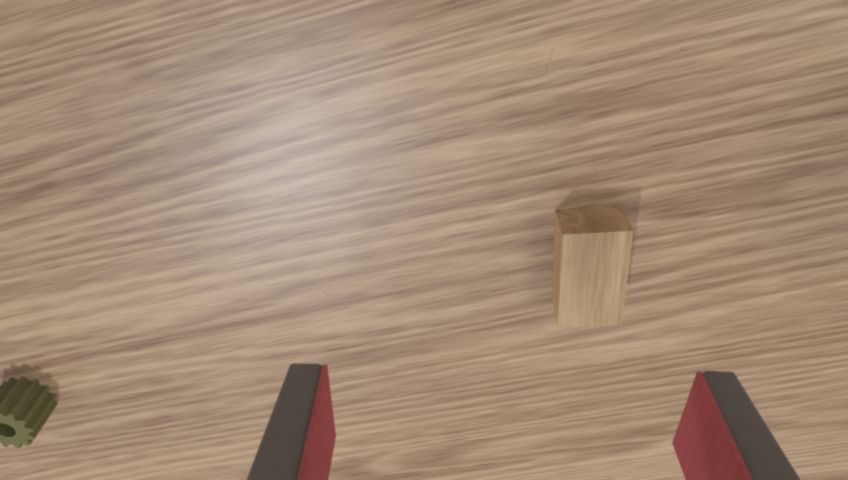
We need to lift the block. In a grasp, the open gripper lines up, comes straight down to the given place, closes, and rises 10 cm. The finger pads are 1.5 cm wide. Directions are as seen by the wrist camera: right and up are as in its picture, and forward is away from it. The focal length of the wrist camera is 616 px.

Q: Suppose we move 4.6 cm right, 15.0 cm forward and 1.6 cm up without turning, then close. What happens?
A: It's held firmly, and lifts cleanly.

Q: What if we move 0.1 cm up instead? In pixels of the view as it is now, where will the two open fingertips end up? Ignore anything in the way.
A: (335, 394) and (687, 401)

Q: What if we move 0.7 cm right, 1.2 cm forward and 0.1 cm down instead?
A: (388, 388) and (698, 394)

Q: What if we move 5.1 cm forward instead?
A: (366, 341) and (586, 345)

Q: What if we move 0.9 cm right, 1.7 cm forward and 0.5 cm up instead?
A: (398, 347) and (691, 353)

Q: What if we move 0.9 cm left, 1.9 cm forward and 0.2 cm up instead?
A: (298, 361) and (585, 366)

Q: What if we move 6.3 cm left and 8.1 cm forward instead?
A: (147, 323) and (326, 326)
